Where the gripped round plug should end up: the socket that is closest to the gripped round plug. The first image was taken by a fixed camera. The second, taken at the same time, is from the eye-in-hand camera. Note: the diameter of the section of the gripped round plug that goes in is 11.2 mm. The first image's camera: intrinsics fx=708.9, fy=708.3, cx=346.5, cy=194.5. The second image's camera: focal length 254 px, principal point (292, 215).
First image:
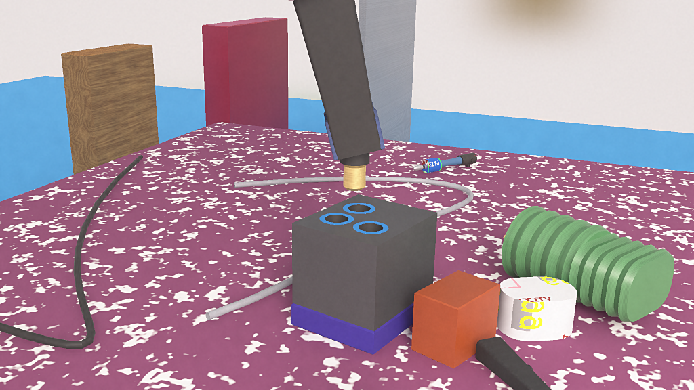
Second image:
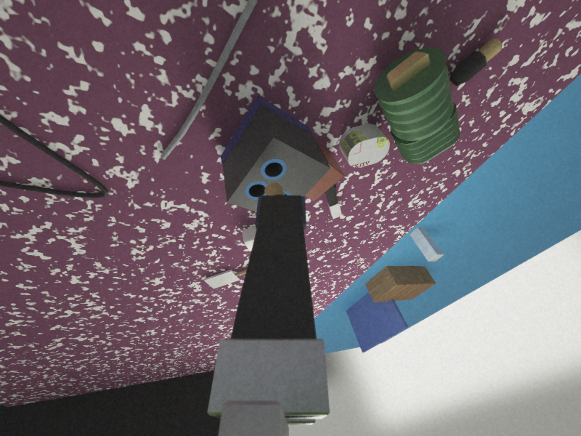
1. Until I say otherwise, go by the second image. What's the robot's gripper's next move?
Move the gripped round plug 4 mm right and 4 mm closer to the camera. Then slide it straight in.

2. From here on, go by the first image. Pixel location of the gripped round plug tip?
(354, 188)

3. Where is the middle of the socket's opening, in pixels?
(359, 208)

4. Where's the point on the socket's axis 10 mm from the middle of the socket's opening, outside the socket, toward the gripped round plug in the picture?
(359, 189)

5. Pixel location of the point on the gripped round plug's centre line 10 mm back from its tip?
(354, 169)

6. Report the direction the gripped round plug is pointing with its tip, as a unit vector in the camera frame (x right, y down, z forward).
[-0.01, 0.95, 0.30]

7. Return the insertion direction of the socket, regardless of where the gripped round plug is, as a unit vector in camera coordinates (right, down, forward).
[-0.02, 0.95, 0.31]

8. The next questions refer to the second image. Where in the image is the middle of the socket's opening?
(273, 169)

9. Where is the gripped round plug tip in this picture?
(273, 187)

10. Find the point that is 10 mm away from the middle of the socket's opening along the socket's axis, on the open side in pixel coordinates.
(276, 179)

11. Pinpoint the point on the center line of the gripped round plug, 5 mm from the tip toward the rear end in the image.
(274, 193)

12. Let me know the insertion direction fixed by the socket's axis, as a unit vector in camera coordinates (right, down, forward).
[-0.24, -0.74, 0.63]

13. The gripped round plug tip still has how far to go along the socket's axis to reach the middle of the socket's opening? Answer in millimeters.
12 mm

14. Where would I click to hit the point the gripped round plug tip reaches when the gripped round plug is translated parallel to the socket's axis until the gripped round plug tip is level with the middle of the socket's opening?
(269, 175)

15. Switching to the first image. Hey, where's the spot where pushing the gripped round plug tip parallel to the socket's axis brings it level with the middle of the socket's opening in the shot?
(353, 211)
